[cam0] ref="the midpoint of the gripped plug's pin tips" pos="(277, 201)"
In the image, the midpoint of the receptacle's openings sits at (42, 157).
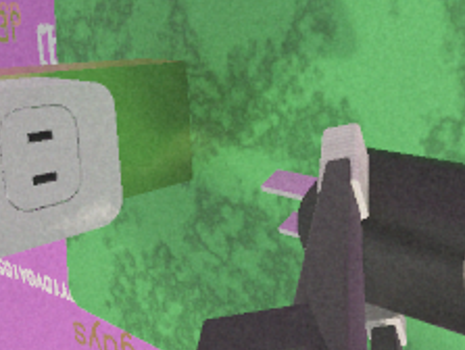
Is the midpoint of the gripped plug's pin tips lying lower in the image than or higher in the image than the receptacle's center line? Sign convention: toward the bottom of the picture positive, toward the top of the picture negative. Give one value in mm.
-1.4
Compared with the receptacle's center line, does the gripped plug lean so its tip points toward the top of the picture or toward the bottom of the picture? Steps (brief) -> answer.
Tip at (277, 201)
30 mm back along its center line: (384, 227)
If it were straight, that would be at (388, 223)
The difference has a component of 4.4 px toward the bottom of the picture
At about 4.82 px/mm, that's 4.4 / 4.82 = 0.9 mm
Its rear end leans asin(0.9 / 30) = 2° that way, so its tip points toward the top of the picture
So: Up
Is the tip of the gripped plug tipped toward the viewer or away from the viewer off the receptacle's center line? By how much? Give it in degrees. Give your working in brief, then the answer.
If it were straight, the gripped plug would be seen about 51° from end-on
It's seen about 49° from end-on
Its rear end leans 51 - 49 = 2° toward the viewer, so its tip points away from the viewer
So: Away, 2°
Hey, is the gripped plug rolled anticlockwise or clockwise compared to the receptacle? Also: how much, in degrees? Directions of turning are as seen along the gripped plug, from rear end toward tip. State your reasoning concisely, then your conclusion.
Across its tip, its midline runs from (269, 209) to (285, 192)
Matched to the receptacle, that would run from (268, 204) to (286, 198)
So it's rolled about 26° anticlockwise
So: Anticlockwise, 26°
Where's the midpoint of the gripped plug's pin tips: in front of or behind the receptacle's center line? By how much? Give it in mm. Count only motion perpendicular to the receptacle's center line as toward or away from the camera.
Behind, 3.8 mm
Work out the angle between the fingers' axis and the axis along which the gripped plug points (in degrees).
57°
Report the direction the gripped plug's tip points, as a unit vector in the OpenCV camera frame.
[-0.81, -0.16, 0.56]
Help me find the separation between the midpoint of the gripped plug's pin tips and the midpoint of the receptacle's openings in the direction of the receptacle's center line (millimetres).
86.6 mm
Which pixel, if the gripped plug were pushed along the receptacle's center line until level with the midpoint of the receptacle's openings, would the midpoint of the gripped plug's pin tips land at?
(55, 155)
